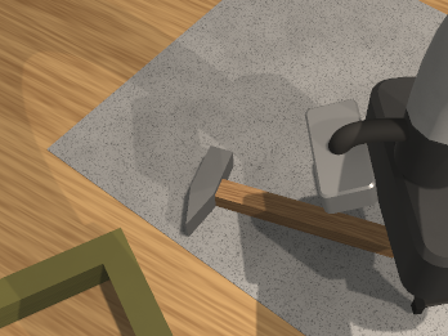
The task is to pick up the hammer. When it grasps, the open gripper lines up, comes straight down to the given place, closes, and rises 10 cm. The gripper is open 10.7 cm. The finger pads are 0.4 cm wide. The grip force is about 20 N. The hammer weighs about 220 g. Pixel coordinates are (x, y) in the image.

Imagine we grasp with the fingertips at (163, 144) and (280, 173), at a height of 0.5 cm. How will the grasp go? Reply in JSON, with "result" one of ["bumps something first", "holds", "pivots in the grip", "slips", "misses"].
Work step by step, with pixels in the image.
Way in: clear.
The fingers overlap it by 1.5 cm from their tips.
Width at the pads: 1.9 cm
Once gripped, the pads press on it head-on.
Weight: about 220 g
Center of mass: (219, 188), 3.4 cm horizontally from the middle of where it's gripped
The pads can hold that.
Answer: {"result": "holds"}
